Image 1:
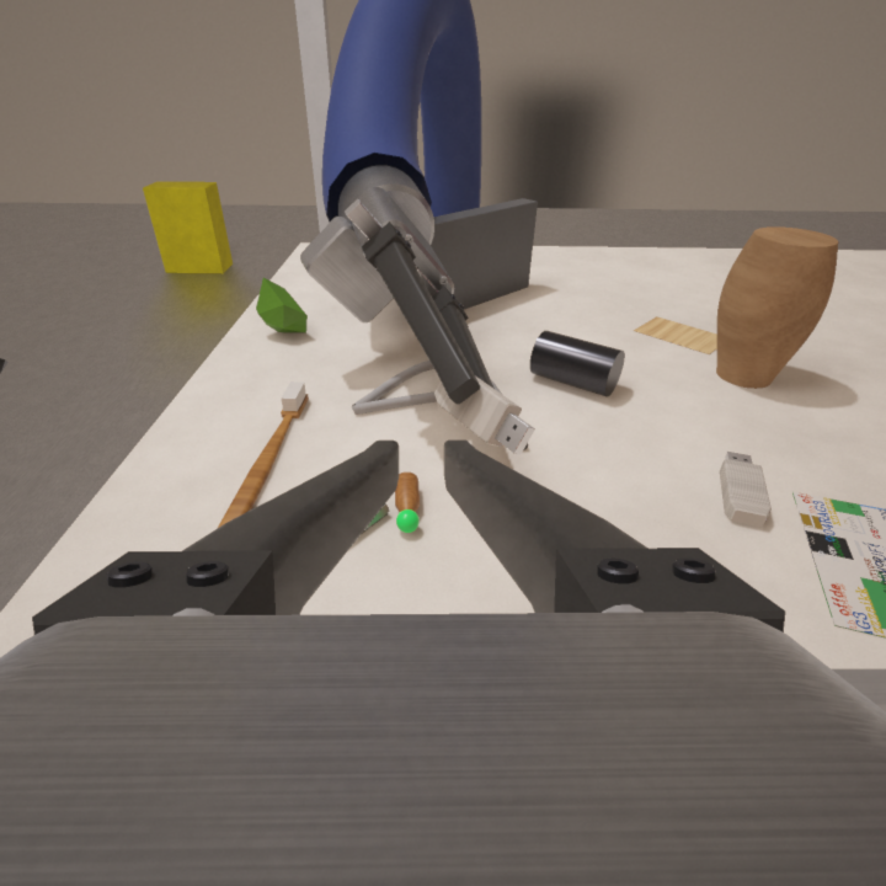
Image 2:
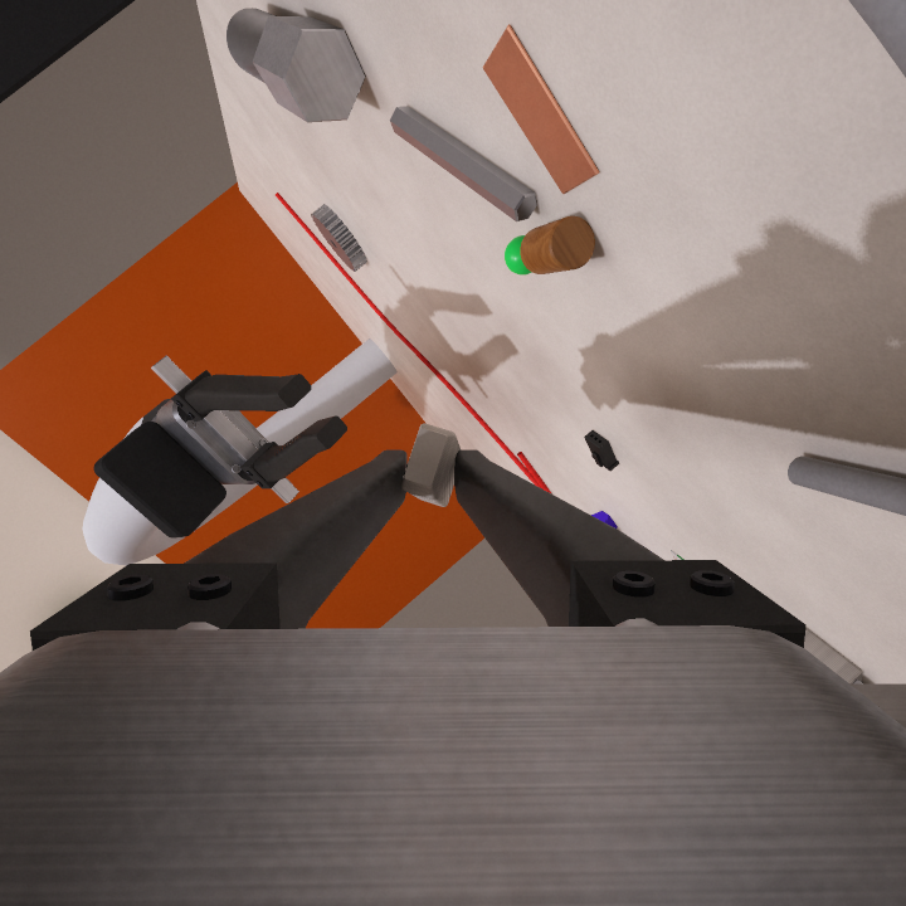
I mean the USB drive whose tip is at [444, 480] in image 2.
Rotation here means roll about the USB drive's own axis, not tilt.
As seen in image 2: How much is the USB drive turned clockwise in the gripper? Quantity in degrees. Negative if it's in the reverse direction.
18
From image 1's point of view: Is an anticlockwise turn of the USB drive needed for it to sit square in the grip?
no
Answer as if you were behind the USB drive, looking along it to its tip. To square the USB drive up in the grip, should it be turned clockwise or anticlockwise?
anticlockwise
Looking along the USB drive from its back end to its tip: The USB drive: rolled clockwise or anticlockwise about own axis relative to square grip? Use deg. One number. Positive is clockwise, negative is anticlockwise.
18
